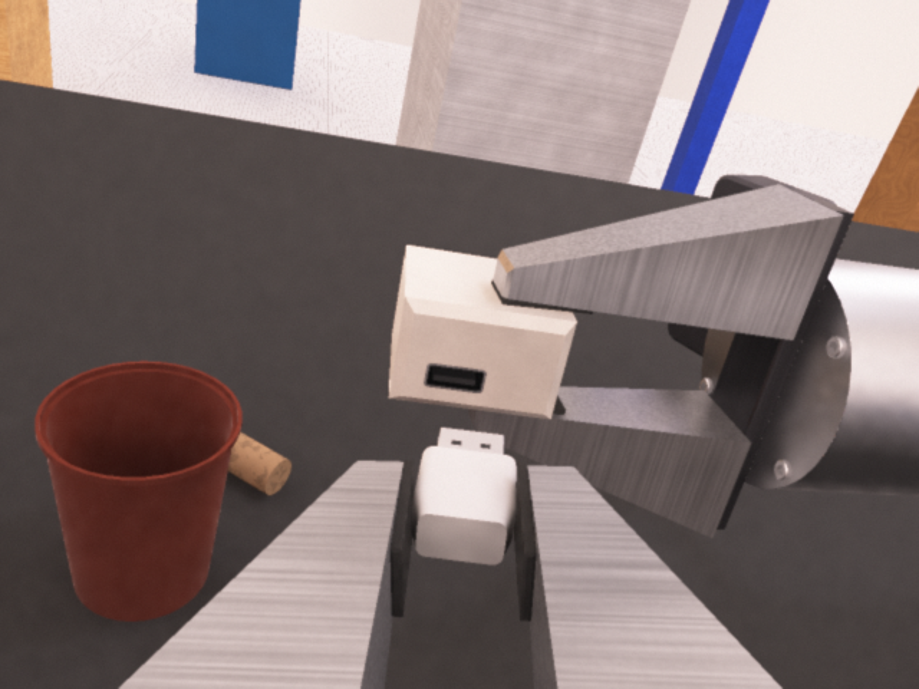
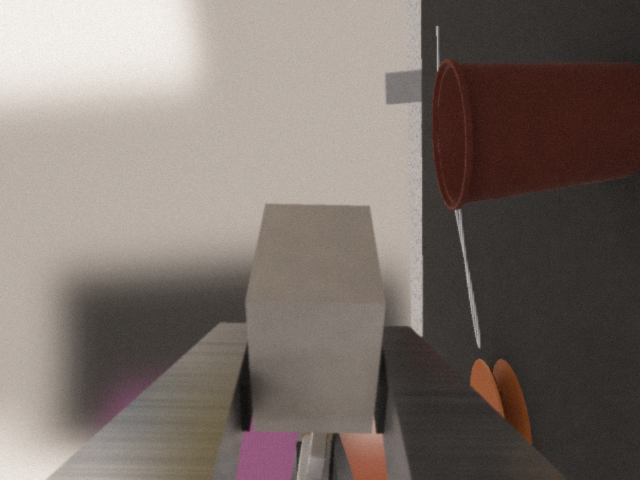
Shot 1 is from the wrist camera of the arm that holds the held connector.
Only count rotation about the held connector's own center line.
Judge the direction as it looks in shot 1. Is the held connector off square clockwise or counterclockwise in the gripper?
Clockwise

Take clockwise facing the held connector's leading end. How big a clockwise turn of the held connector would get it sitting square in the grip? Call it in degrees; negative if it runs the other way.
5

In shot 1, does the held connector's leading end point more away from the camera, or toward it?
Away

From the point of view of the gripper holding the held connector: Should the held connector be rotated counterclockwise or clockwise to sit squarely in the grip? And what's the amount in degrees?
5° counterclockwise

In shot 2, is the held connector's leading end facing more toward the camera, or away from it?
Toward

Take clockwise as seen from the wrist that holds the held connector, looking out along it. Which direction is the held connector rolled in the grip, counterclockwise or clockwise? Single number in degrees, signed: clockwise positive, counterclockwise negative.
5
